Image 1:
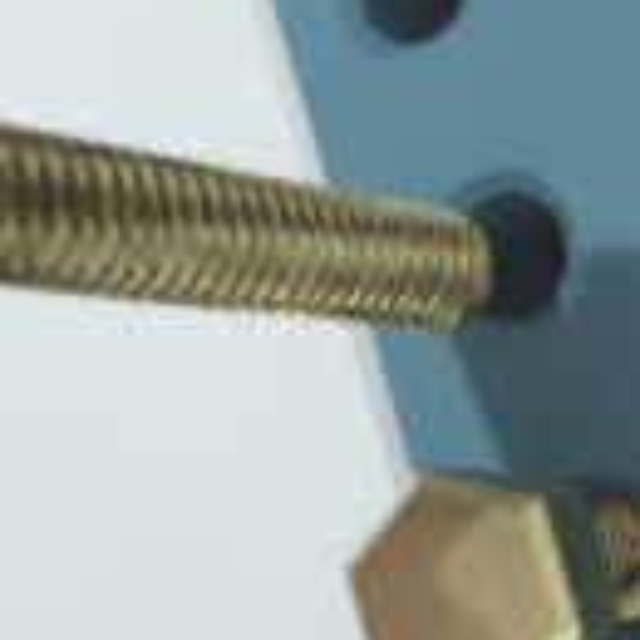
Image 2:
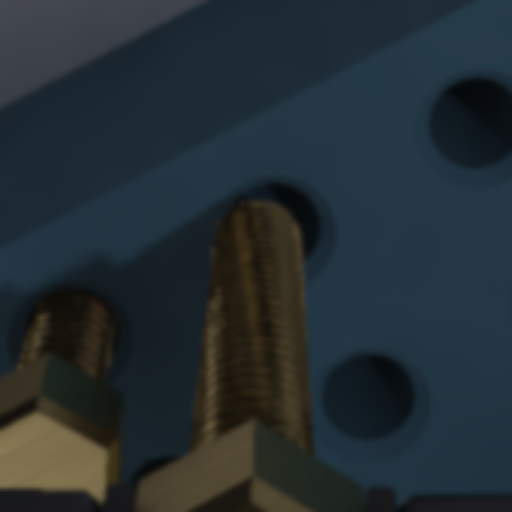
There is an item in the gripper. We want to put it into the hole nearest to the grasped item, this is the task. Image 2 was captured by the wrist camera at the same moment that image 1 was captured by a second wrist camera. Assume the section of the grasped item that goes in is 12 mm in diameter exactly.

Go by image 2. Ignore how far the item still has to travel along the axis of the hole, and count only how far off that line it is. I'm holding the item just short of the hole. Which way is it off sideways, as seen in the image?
Left.
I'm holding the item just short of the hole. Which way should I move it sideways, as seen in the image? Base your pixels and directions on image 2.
Right.
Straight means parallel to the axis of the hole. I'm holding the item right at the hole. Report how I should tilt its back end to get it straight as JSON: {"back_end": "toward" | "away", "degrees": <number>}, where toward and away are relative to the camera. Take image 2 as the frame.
{"back_end": "away", "degrees": 7}
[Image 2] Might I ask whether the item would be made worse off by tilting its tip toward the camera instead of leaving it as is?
No
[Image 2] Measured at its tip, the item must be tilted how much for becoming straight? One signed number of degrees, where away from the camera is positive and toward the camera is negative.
-7°
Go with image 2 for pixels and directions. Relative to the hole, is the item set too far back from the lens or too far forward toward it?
Too far forward toward the lens, 2.6 mm.
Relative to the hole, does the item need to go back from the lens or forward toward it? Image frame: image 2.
Back from the lens, 2.6 mm.
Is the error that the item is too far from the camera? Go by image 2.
No
